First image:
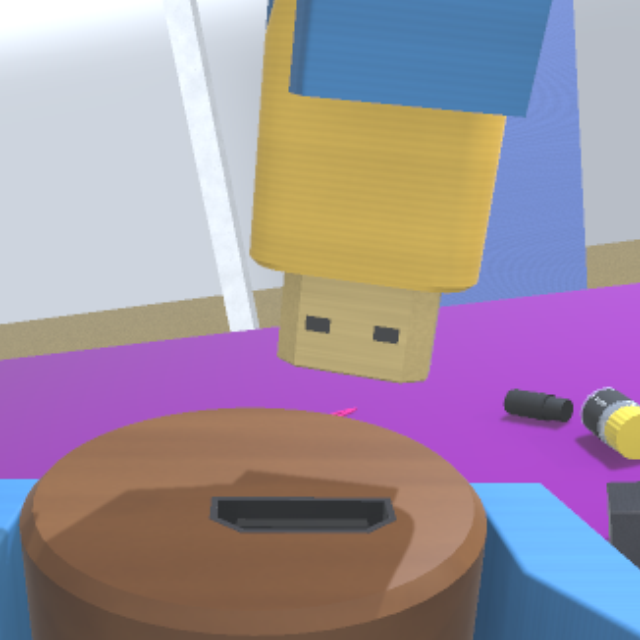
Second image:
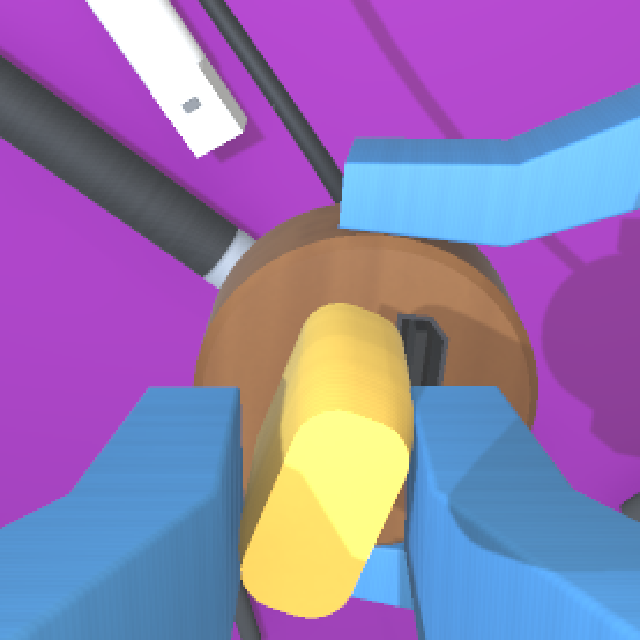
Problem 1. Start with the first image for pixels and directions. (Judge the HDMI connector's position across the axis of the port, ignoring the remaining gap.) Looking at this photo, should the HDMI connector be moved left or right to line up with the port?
It should be moved left.

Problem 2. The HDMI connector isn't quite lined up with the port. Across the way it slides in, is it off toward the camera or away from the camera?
away

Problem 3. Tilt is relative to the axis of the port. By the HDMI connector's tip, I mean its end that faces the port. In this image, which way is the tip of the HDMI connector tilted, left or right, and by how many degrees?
Left, 4 degrees
